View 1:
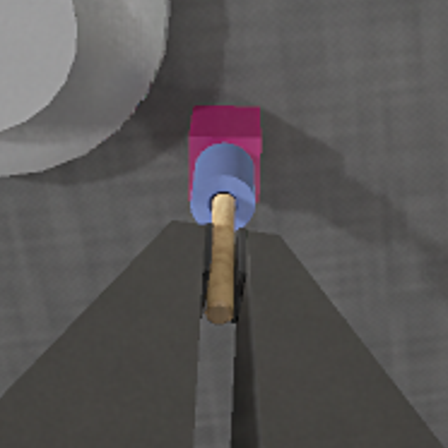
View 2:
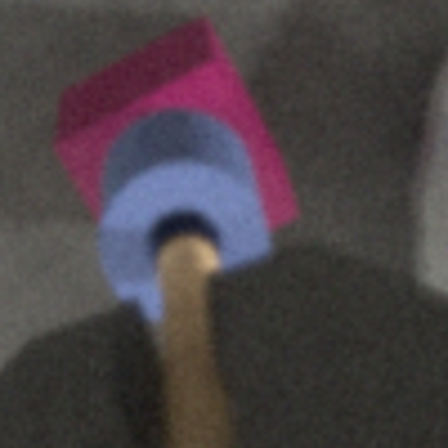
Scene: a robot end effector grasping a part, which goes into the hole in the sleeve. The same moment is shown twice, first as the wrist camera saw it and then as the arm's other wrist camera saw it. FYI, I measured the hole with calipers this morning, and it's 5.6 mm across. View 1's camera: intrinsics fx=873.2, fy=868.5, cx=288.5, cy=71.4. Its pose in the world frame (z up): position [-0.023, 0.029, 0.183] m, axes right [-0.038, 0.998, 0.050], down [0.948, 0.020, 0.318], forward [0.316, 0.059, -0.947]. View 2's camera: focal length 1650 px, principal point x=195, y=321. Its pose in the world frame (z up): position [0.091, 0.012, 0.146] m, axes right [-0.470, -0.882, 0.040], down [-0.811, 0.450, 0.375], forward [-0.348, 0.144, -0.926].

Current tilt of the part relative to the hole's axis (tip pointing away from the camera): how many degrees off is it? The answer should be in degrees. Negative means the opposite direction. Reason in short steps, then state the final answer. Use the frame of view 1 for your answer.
If it were straight, the part would be seen about 27° from end-on
It's seen about 27° from end-on
Its tail end leans 27 - 27 = 0°
Answer: 0
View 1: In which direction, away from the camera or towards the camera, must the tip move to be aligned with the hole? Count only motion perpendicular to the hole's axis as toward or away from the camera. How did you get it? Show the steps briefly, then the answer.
View 1: tip at x=224, y=202, hole at x=222, y=204
View 2: tip at x=187, y=262, hole at x=183, y=244
Let g be the gap along the axis, d the offset away from view 1's camera, and s the offset to the right in view 1
s ≈ 0.2 mm
In view 1 it looks -0.4 mm out along the axis: 0.46 g + 0.89 d = -0.4
In view 2 it looks 1.3 mm out along the axis: 0.33 g - 0.88 d + 0.34 s = 1.3
Solving: g = 1.1 mm, d = -1.0 mm
Answer: Away
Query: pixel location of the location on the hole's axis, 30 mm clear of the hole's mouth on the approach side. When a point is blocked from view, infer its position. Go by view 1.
x=218, y=292
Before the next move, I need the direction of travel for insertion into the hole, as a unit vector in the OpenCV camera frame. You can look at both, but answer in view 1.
[-0.05, -0.32, 0.95]
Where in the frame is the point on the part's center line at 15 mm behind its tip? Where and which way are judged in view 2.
x=196, y=343
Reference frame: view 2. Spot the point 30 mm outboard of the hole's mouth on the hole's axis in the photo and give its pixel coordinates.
x=202, y=424
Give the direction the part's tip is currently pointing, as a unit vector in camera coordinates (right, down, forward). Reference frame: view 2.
[-0.04, -0.37, 0.93]
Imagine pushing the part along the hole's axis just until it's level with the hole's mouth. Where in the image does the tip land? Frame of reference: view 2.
x=187, y=257
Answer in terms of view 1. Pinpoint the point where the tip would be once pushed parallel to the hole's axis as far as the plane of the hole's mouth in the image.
x=224, y=199
